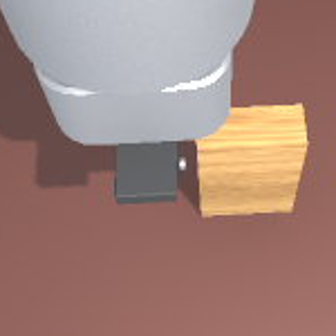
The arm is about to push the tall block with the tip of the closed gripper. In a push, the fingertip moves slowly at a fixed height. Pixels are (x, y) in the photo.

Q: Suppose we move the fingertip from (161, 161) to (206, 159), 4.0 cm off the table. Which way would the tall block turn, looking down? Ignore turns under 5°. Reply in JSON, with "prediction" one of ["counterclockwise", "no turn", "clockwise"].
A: {"prediction": "no turn"}
